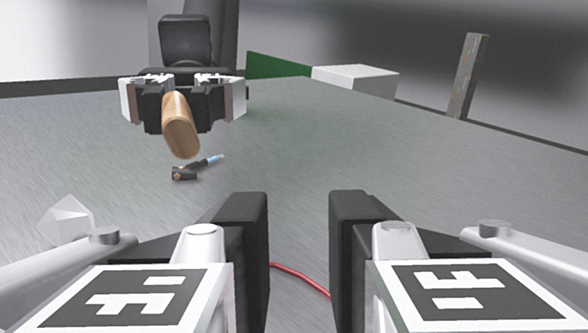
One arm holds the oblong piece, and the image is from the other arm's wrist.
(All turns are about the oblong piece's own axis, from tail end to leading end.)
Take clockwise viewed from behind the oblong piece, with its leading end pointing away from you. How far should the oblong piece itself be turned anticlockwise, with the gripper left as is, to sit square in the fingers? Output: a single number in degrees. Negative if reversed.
+20
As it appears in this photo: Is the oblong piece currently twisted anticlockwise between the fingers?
yes
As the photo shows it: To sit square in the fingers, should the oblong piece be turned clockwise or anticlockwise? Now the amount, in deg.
clockwise, 20°
